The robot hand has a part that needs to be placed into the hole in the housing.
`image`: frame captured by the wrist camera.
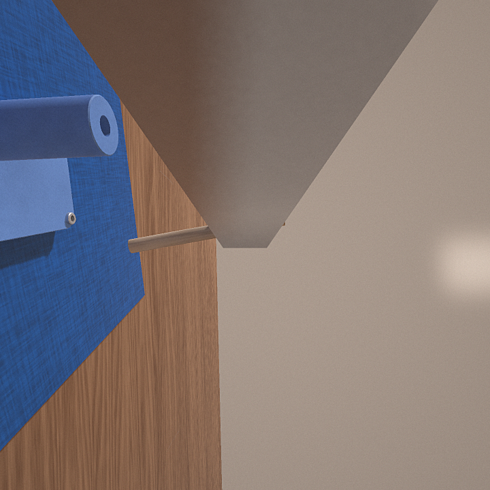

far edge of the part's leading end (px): (133,245)
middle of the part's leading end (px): (130,246)
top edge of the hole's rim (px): (104,115)
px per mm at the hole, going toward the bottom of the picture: 3.2
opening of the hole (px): (105,126)
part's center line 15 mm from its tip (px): (172,238)
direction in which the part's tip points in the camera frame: [-0.98, 0.18, 0.02]
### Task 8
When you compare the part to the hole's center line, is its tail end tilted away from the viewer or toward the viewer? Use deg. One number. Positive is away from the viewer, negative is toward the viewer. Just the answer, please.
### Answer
4.9
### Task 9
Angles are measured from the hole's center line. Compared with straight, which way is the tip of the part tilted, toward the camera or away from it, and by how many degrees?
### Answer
Toward the camera, 4.9°
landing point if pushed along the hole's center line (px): (116,246)
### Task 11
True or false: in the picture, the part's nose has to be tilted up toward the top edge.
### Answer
True
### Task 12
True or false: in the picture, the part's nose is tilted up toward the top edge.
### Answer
False
